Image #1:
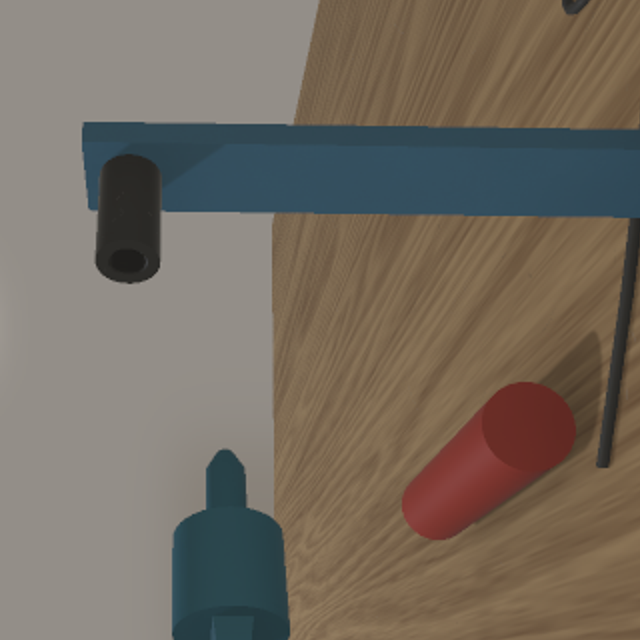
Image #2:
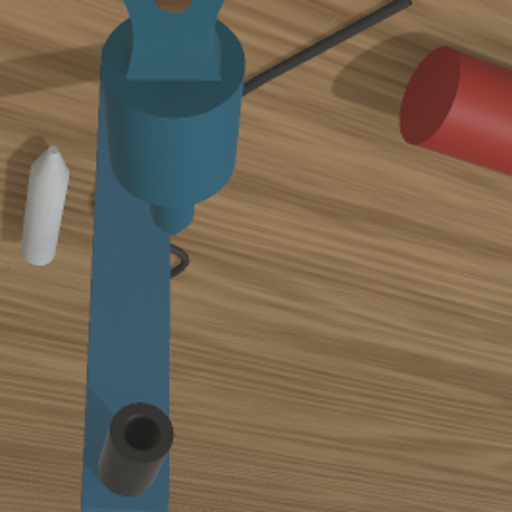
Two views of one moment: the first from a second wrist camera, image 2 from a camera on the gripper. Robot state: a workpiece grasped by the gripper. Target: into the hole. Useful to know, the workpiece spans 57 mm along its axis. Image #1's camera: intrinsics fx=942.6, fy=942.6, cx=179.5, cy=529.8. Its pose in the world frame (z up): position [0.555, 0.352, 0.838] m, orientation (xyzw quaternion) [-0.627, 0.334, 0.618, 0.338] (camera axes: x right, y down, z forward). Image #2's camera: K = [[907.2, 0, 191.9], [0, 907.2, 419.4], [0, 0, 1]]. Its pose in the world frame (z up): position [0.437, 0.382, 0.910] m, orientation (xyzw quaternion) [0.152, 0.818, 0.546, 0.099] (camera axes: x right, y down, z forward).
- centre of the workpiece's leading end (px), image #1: (224, 454)
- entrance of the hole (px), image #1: (127, 262)
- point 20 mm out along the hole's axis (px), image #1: (124, 353)
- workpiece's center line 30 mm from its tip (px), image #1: (230, 614)
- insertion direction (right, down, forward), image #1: [0.01, -0.91, 0.41]
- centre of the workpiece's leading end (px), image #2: (172, 227)
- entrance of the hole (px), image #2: (141, 432)
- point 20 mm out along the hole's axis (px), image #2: (160, 388)
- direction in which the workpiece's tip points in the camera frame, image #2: [-0.02, 0.39, 0.92]
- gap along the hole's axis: 41 mm
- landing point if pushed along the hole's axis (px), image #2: (133, 348)
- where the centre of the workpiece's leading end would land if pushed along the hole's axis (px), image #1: (222, 256)
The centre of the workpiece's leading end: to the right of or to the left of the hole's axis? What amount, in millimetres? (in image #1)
right, 17 mm
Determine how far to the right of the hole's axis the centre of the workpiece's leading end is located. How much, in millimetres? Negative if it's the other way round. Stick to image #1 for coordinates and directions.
17
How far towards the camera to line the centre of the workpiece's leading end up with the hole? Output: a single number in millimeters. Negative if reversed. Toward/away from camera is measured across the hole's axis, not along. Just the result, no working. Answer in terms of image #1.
-2
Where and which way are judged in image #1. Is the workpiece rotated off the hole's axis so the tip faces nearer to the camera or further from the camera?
further
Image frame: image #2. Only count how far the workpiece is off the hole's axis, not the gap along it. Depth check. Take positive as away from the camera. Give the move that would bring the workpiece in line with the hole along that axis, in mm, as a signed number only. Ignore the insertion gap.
-16
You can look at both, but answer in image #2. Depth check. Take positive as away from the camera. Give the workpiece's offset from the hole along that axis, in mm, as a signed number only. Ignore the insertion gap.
+16
